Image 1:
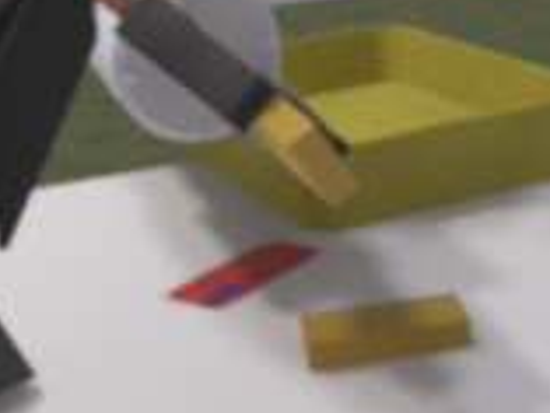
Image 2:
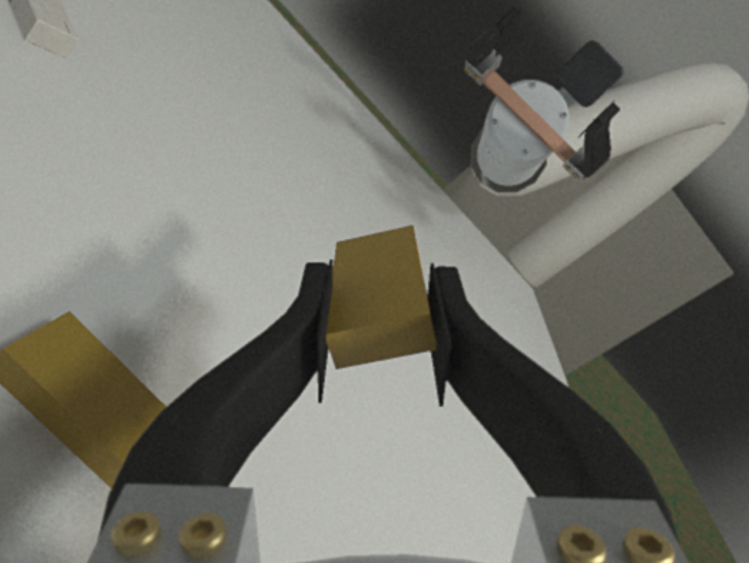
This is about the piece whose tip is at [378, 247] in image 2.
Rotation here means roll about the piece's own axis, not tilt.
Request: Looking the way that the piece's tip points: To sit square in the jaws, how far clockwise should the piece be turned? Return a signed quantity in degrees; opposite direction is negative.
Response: 15
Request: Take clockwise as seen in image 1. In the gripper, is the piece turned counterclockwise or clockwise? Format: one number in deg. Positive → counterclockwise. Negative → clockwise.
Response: -15
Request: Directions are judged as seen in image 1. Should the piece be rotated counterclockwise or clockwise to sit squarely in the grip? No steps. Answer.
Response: counterclockwise
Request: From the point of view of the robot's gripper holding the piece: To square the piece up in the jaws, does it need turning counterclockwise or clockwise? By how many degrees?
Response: clockwise, 15°
